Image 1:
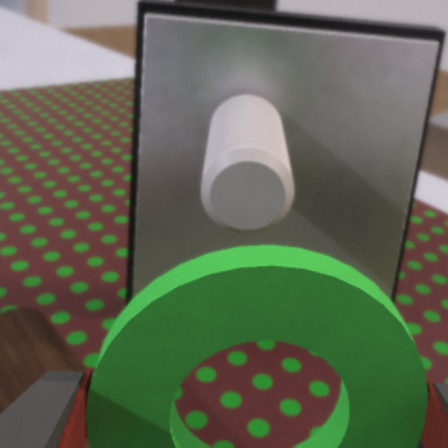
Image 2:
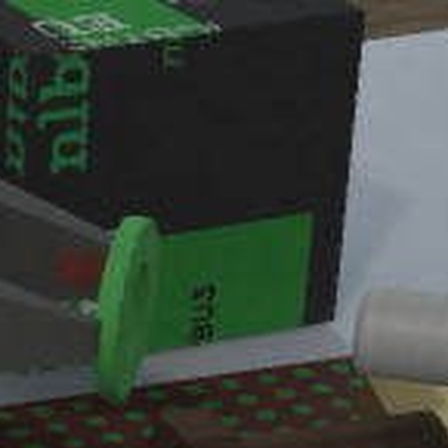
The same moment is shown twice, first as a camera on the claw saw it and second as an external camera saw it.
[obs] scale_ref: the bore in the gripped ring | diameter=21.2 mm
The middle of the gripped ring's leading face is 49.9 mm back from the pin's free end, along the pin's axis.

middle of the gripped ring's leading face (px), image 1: (258, 387)
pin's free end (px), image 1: (247, 196)
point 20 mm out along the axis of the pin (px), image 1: (248, 247)
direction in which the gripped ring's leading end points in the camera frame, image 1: [-0.08, -0.27, 0.96]
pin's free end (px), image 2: (360, 328)
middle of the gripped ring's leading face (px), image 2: (136, 310)
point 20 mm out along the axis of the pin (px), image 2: (269, 317)
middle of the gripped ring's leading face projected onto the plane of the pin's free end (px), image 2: (358, 338)
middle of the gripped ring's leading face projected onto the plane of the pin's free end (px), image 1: (251, 204)
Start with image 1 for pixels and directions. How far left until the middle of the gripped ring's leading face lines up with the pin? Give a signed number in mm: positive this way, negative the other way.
0.7
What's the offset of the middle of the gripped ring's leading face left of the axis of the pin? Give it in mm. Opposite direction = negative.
-0.7
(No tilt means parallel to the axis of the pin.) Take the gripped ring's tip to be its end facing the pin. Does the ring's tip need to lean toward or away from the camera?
It needs to lean toward the camera.
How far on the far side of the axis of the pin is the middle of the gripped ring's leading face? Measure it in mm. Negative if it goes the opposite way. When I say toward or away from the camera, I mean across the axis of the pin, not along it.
2.0
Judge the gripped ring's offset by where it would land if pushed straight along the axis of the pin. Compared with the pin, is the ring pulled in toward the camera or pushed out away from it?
Pushed out
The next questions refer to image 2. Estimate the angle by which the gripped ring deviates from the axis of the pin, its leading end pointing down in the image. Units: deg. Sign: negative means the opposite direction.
1
